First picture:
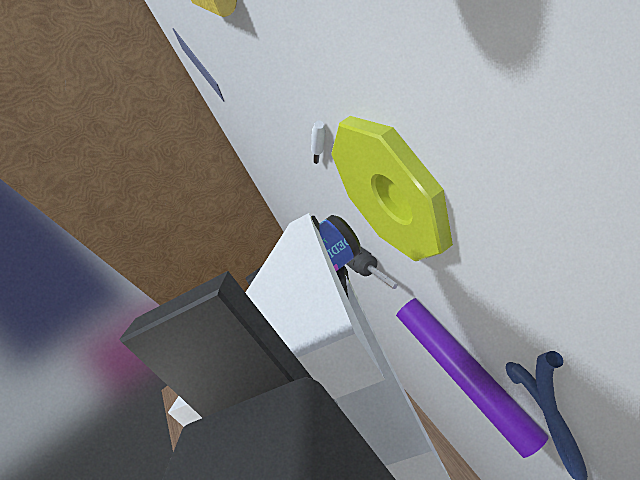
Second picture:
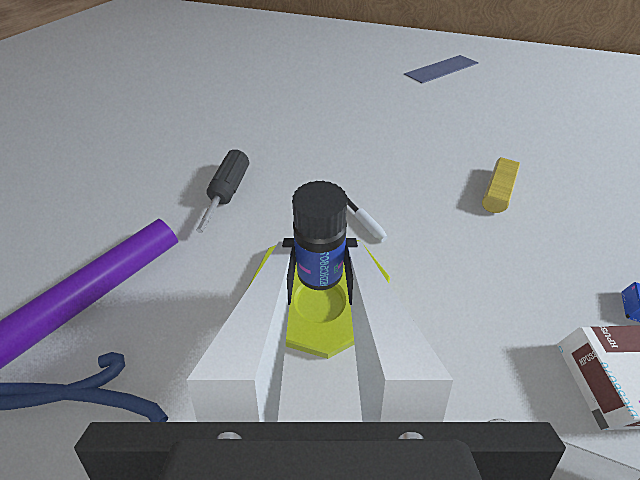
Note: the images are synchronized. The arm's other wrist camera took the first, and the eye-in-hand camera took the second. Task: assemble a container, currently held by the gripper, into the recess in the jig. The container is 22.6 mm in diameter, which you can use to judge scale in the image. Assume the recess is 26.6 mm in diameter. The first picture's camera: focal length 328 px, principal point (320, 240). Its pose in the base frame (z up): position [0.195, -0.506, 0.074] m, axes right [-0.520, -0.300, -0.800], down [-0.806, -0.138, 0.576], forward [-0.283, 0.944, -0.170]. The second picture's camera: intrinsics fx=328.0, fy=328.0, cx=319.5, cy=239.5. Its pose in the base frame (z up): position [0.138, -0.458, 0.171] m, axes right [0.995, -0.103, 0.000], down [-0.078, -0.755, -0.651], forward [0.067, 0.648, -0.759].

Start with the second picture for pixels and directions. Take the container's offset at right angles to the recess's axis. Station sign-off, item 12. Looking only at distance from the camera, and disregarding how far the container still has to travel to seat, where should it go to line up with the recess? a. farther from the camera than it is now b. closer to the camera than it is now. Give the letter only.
a
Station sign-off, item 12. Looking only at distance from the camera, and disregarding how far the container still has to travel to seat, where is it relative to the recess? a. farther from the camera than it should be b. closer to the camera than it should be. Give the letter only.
b
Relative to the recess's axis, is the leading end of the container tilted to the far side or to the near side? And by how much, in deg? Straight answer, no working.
0 degrees
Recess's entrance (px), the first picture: (390, 200)
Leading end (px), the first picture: (347, 232)
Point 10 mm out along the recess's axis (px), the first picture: (374, 211)
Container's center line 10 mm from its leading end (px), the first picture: (331, 244)
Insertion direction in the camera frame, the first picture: [0.80, -0.58, 0.17]
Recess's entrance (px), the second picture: (320, 299)
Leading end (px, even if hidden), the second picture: (320, 273)
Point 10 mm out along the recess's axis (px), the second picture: (320, 289)
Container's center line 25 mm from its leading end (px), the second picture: (319, 240)
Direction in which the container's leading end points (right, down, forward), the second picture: [0.00, 0.65, 0.76]
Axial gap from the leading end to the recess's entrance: 27.2 mm
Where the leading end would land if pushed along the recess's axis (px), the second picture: (320, 300)
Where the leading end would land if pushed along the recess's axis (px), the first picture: (391, 200)
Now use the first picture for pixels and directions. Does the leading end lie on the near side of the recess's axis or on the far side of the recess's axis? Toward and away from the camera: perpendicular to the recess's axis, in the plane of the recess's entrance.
Near side
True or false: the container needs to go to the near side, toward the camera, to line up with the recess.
False
